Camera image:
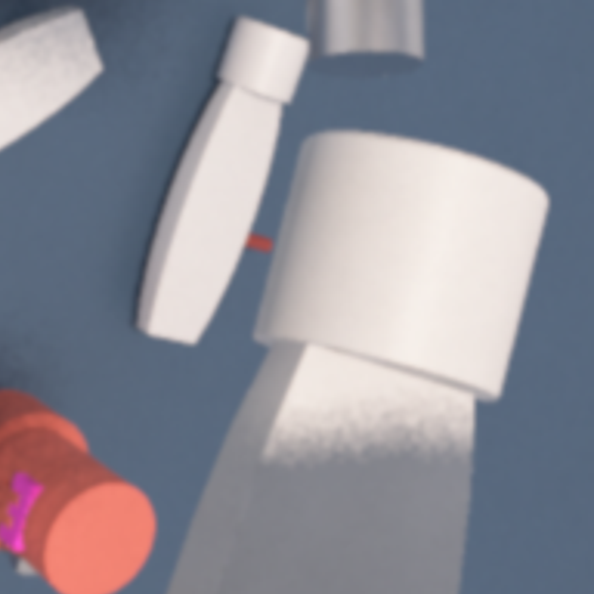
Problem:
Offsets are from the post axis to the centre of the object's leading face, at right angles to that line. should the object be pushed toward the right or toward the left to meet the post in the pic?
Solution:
toward the left
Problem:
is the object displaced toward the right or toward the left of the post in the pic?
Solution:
toward the right
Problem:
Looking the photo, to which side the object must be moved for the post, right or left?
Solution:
Left
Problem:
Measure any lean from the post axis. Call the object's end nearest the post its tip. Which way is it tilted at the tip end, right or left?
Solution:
right
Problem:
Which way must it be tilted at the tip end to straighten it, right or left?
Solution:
left
